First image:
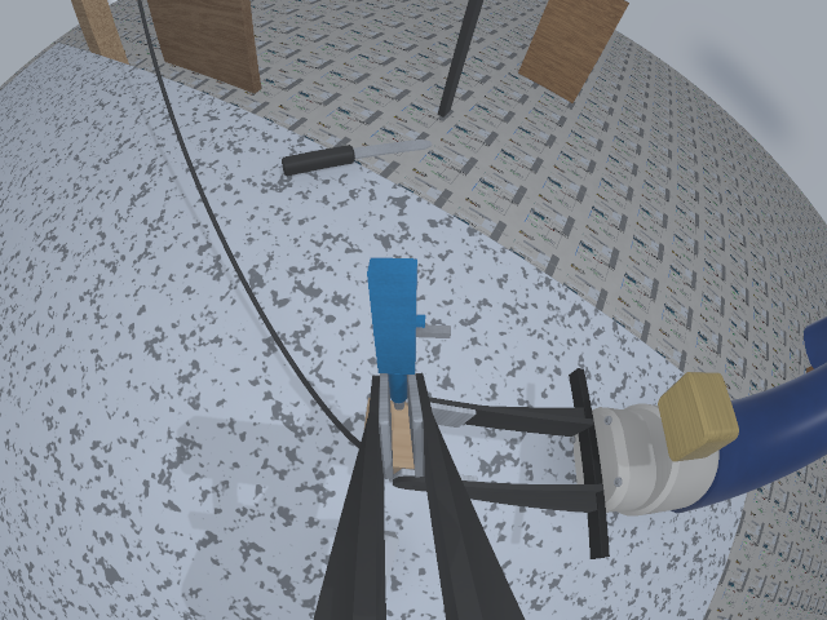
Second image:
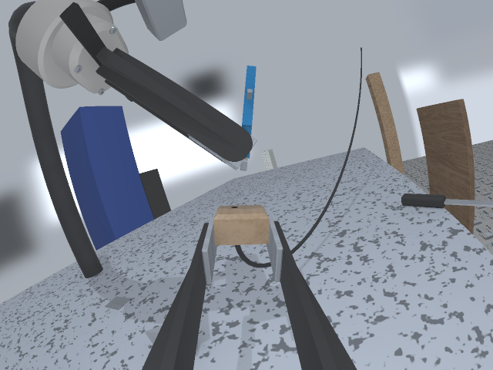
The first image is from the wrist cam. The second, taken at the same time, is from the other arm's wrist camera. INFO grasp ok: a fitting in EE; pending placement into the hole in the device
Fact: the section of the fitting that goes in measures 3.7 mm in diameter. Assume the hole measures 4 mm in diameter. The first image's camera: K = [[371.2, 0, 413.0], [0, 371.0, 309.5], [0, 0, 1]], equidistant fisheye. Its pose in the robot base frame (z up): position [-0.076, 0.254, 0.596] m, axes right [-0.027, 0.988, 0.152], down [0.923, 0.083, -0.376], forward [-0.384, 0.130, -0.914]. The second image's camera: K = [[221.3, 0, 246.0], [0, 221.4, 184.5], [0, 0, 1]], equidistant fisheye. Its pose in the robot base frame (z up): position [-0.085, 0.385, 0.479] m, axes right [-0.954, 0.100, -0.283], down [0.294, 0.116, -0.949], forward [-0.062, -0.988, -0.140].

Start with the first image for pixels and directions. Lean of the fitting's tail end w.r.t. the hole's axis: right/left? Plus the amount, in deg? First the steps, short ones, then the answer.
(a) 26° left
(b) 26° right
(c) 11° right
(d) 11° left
Tip at [399, 405]
50 mm back along its center line: [394, 301]
If it were straight, that would be at [431, 320]
The difference has a component of 41.9 px left
At about 4.32 px/mm, that's 41.9 / 4.32 = 9.7 mm
Its tail end leans asin(9.7 / 50) = 11° that way, so its tip points right
=> d
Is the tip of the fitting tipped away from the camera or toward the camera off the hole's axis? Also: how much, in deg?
toward, 3°
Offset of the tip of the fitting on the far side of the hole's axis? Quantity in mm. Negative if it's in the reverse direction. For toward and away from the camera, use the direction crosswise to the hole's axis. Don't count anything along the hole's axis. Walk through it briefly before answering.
The first image: tip at [399, 405], hole at [381, 437]
The second image: tip at [243, 170], hole at [234, 207]
Let g be the gap along the axis, d the offset away from the first image's camera, and s the offset to the right in the first image
s ≈ 2.3 mm
In the first image it looks 12.4 mm out along the axis: 0.32 g + 0.95 d - 0.02 s = 12.4
In the second image it looks 19.5 mm out along the axis: 0.97 g - 0.06 d - 0.23 s = 19.5
Solving: g = 21.0 mm, d = 6.0 mm
=> +6.0
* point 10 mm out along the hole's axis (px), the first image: [383, 429]
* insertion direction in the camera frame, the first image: [-0.18, 0.60, 0.78]
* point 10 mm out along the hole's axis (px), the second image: [234, 189]
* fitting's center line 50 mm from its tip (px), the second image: [249, 85]
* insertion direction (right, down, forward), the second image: [0.02, 0.99, 0.14]
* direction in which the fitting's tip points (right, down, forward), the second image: [-0.07, 1.00, -0.04]
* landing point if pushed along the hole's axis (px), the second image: [244, 208]
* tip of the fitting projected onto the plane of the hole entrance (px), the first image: [391, 426]
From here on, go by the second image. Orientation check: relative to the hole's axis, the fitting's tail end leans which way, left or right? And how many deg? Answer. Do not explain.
right, 6°
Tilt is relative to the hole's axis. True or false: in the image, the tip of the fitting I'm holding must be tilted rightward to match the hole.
True
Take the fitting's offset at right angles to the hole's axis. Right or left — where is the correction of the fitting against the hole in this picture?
Left
